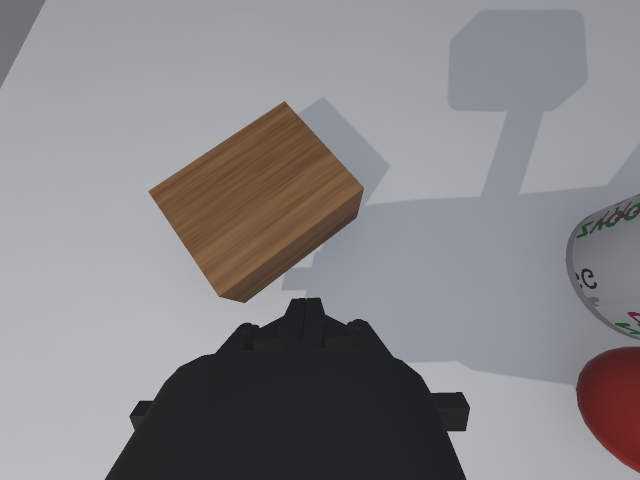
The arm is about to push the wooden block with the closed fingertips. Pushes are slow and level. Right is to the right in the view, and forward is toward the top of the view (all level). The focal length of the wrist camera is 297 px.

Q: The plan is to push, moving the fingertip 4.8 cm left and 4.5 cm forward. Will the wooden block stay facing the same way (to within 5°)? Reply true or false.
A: false
